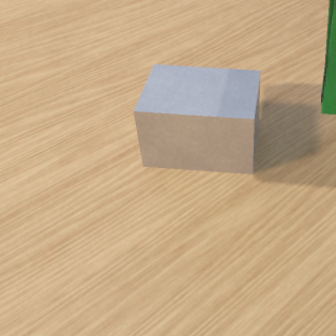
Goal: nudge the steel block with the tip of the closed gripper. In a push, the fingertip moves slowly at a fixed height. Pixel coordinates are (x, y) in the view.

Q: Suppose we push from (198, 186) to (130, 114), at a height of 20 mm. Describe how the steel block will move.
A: It slides, and turns clockwise by about 30° (seen from above).
